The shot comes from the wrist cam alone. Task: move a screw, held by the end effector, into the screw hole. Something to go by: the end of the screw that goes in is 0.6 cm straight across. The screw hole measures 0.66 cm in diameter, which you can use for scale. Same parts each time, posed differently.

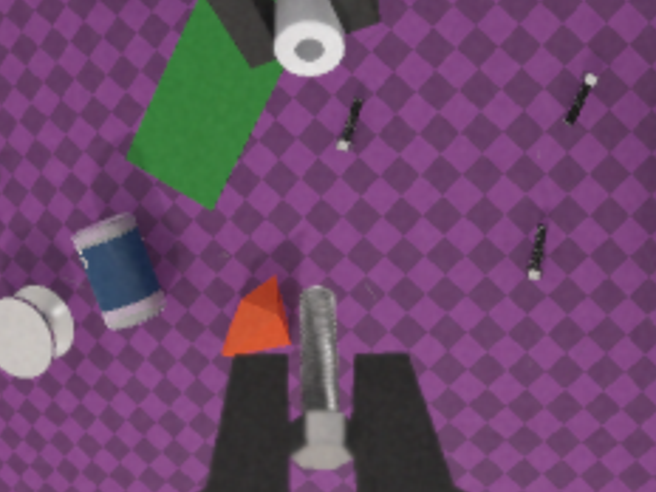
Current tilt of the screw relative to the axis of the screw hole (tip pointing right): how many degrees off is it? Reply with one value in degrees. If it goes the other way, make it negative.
0
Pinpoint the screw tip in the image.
(317, 296)
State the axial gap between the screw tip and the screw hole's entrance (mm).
67 mm

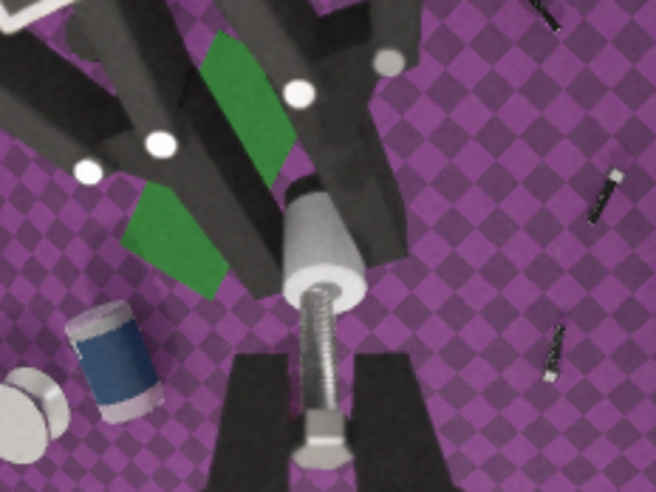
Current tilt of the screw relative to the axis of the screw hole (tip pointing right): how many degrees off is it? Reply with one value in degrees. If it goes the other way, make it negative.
0
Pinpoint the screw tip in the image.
(316, 297)
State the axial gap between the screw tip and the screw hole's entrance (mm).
10 mm

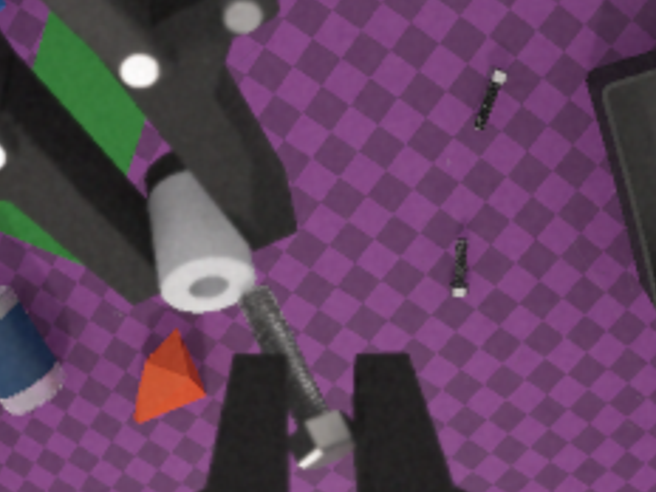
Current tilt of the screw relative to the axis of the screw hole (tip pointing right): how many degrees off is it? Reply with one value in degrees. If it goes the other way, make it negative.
-12
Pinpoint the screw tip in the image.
(253, 294)
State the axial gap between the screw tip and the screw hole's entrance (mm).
1 mm

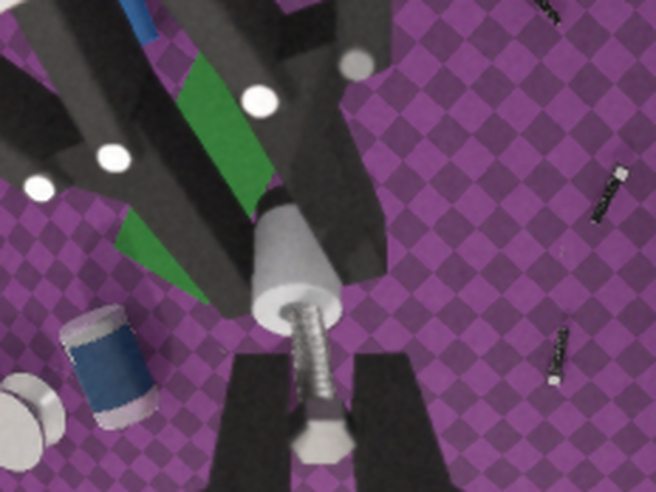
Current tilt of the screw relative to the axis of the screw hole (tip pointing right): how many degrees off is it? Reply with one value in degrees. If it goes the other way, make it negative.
-4
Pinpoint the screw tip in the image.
(306, 315)
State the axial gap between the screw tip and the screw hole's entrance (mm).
1 mm
